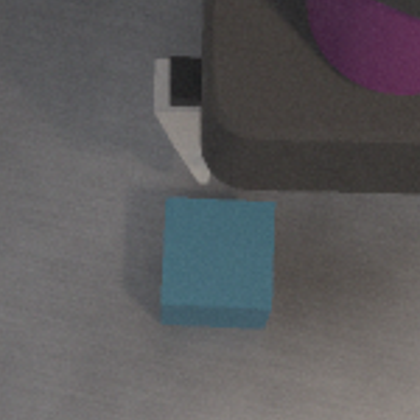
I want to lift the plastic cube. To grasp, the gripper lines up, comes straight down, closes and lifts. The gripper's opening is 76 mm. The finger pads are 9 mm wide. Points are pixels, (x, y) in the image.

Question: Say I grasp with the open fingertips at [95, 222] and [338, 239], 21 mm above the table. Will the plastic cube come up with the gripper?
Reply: Yes.
